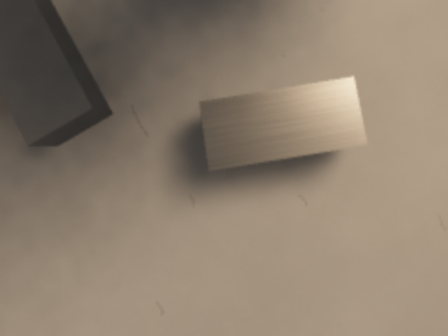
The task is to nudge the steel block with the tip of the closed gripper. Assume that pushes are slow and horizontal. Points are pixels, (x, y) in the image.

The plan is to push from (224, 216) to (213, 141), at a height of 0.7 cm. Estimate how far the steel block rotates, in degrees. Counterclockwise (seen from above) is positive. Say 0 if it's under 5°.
-27
